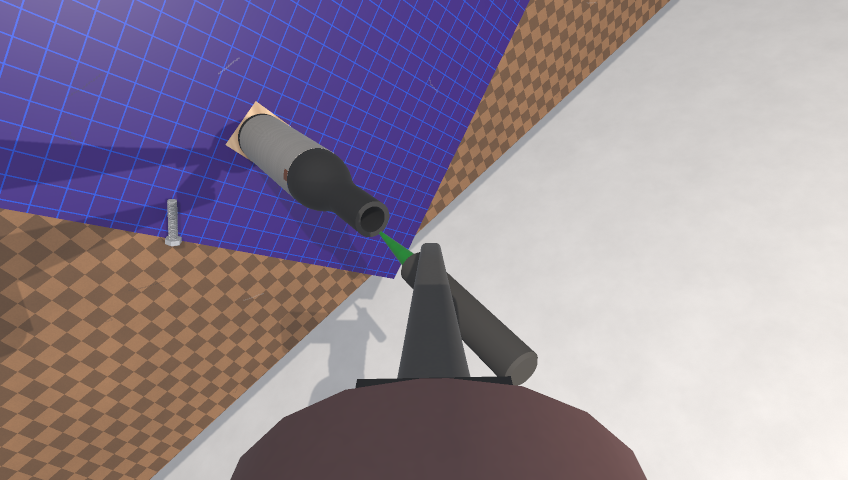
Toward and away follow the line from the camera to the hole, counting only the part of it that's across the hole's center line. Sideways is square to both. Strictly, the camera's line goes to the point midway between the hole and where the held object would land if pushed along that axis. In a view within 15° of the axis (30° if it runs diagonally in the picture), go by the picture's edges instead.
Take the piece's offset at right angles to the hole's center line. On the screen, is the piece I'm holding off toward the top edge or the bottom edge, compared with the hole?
bottom
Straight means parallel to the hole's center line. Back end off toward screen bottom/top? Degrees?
Toward screen bottom, 5°
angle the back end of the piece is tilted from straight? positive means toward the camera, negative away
-4°
